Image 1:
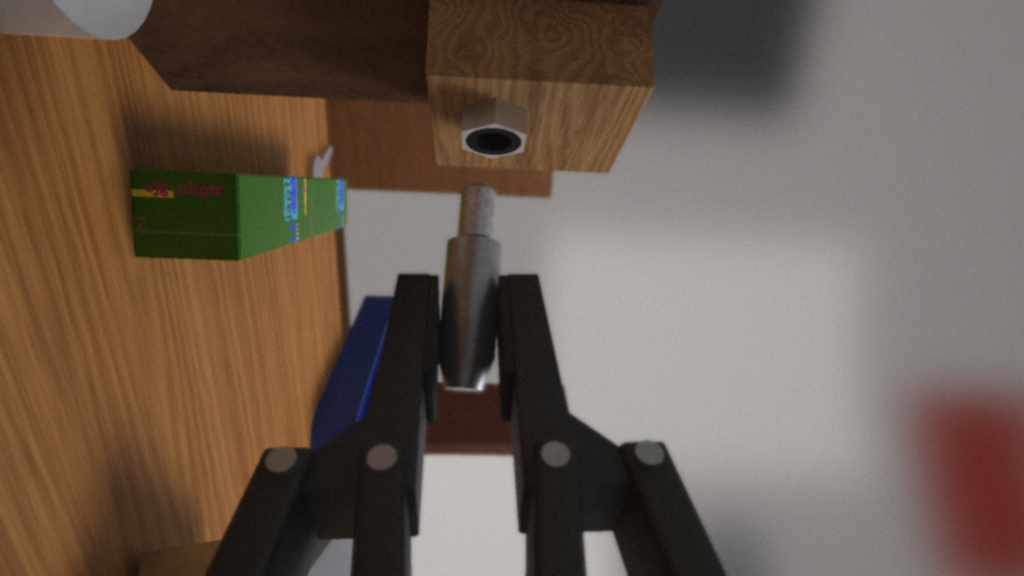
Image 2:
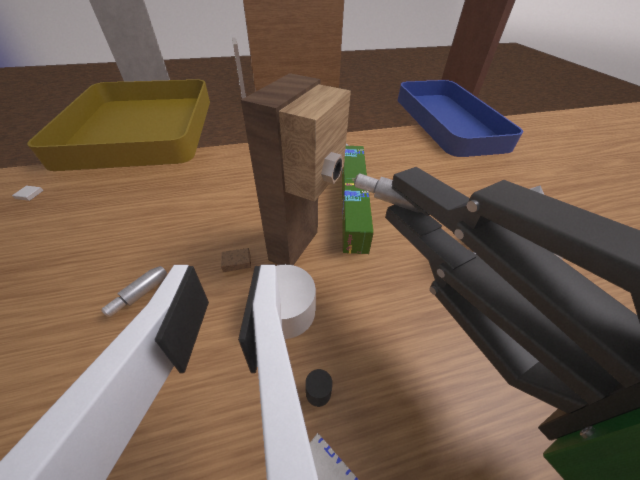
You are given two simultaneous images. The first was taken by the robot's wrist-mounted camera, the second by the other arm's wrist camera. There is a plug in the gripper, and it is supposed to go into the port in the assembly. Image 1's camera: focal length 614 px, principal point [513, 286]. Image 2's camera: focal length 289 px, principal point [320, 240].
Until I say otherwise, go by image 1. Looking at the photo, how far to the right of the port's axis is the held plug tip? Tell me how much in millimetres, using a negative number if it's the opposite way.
-3

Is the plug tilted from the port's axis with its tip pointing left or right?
Right

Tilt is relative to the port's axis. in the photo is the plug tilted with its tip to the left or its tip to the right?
right
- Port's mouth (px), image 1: [493, 142]
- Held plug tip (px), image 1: [479, 188]
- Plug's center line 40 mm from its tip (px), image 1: [466, 357]
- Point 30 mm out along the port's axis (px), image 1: [490, 261]
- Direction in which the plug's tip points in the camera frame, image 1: [0.06, -0.96, 0.26]
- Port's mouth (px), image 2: [337, 169]
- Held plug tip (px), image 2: [355, 179]
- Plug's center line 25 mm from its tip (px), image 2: [396, 193]
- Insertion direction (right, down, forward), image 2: [-0.89, -0.33, 0.30]
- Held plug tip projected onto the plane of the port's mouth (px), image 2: [336, 174]
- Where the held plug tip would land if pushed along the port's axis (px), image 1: [480, 140]

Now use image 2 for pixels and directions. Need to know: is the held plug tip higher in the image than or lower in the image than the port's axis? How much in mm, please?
Lower, 3 mm

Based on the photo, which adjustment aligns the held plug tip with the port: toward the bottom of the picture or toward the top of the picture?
Up
